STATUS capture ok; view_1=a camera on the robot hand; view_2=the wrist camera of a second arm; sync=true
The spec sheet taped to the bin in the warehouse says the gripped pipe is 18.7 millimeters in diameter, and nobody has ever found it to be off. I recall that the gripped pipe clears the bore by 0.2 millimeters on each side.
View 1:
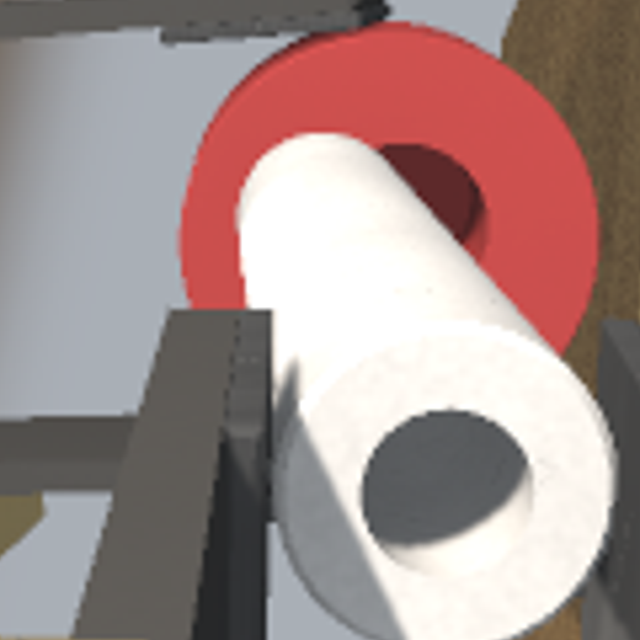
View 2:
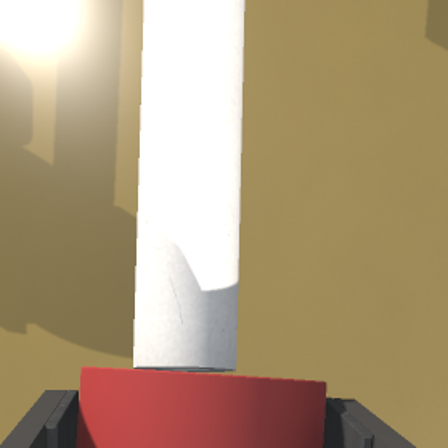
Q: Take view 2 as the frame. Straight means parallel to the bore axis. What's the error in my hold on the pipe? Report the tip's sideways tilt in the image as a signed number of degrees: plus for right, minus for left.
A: 2.1°

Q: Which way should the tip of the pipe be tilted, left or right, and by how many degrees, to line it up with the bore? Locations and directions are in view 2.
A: Left, 2.1 degrees

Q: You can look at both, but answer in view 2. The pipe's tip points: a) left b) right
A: b

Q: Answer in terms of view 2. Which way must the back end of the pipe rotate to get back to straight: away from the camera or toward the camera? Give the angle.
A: Toward the camera, 2.0°

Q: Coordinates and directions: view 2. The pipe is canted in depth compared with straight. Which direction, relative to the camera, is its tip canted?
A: Toward the camera

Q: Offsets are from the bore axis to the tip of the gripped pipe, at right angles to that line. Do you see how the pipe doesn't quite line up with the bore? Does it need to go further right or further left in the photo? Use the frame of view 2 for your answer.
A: It needs to go further right.

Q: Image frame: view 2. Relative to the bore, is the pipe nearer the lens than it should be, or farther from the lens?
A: Nearer
